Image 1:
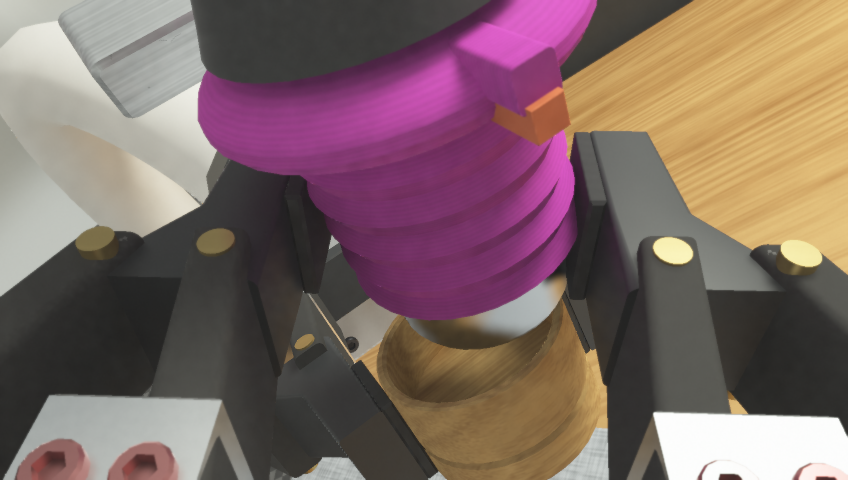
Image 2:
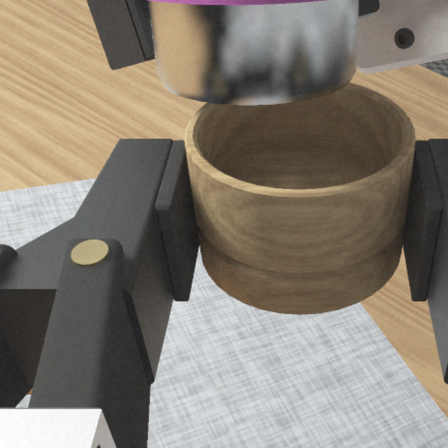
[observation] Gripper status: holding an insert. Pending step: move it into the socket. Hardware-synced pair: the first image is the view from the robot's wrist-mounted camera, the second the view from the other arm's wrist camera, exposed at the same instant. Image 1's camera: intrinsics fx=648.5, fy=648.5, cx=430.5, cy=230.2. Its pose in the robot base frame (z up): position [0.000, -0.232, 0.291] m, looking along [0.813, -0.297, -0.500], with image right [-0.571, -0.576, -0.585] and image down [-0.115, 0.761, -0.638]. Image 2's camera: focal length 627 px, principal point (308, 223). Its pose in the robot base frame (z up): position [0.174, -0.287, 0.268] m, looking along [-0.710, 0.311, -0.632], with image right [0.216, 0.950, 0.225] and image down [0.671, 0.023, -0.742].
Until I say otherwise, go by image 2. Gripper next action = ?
Swing the insert's tail end 10.7° nearer to the camera, pivoting on its tip. Shift the insert 6.4 mm to the right and 2.7 mm nearer to the camera. Then push it straight in.
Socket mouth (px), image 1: (465, 328)
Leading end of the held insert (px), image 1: (484, 282)
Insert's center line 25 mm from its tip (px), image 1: (442, 175)
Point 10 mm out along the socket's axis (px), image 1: (444, 288)
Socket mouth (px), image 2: (300, 127)
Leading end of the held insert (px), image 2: (258, 76)
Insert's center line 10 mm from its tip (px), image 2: (255, 9)
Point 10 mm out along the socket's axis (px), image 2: (299, 69)
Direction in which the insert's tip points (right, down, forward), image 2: [0.01, 0.88, 0.47]
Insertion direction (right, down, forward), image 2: [0.00, 0.78, 0.63]
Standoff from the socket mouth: 7.7 mm
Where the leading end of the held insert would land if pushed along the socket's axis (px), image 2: (260, 119)
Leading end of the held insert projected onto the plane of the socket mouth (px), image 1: (499, 313)
